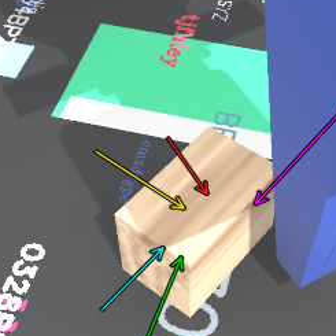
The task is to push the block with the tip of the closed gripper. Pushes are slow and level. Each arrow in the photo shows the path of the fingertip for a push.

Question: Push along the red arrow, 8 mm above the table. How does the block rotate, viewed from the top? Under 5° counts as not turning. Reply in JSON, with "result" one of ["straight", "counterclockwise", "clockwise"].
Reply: {"result": "clockwise"}
